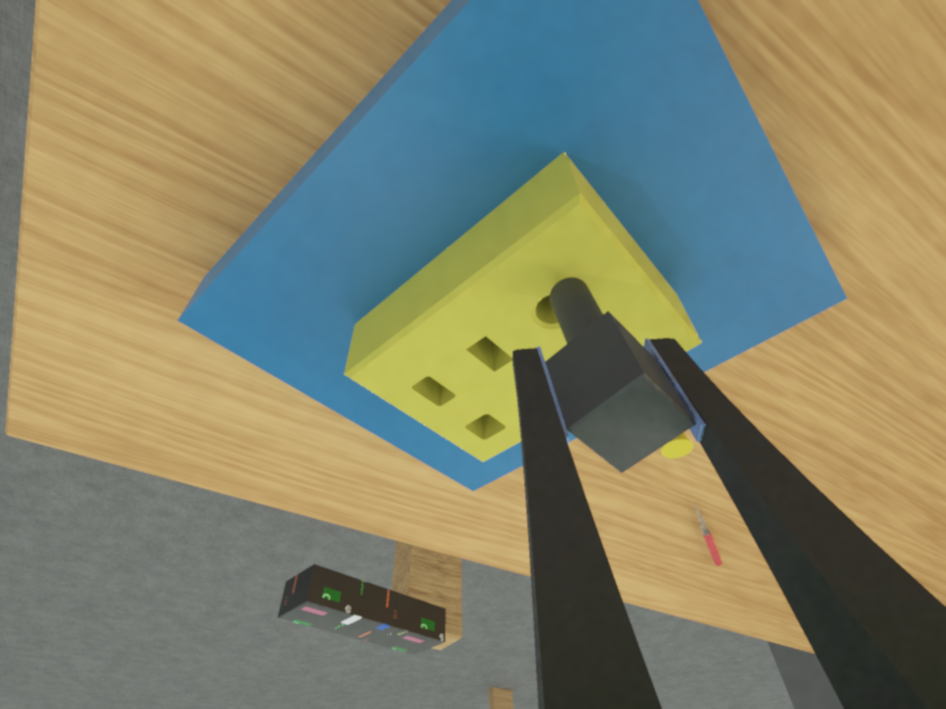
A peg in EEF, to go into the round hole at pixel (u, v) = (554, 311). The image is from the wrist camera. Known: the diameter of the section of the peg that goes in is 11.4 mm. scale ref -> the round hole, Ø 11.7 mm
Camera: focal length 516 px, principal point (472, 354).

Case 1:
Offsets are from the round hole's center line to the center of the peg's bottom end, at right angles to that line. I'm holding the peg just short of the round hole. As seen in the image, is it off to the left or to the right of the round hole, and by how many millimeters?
To the right, 5.2 mm

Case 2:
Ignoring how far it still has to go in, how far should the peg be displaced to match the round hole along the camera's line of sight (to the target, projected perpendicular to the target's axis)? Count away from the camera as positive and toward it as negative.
+8.9 mm

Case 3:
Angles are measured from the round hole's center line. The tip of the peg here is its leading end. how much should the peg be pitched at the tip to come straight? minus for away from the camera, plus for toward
+8.4°

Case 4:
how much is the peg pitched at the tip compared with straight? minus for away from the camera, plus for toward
-8.4°

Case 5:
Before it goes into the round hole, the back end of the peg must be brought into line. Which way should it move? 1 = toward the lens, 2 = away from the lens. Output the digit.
2

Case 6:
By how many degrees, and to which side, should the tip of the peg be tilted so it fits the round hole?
5.0° to the right

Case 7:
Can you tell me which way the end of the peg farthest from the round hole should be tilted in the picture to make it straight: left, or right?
Left
